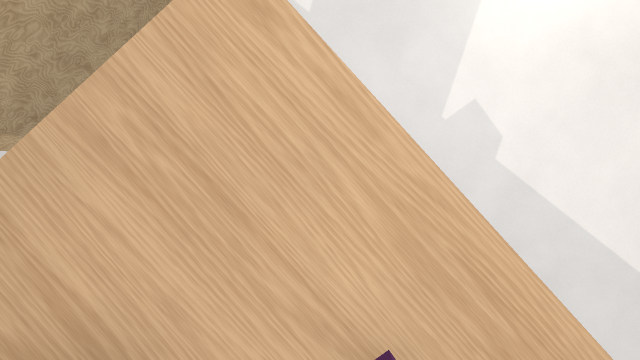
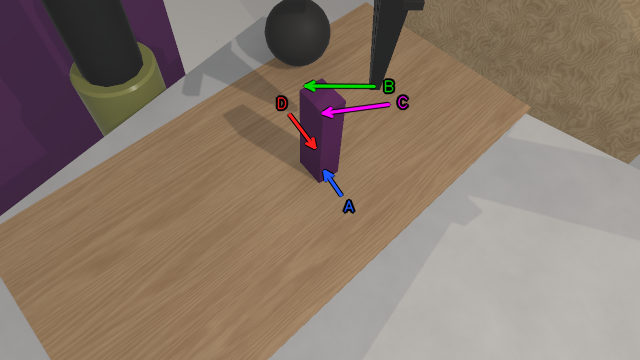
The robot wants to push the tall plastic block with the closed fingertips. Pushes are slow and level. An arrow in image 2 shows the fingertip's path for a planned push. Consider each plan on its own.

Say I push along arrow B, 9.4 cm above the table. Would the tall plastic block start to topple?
Yes

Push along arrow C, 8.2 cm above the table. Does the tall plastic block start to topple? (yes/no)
yes
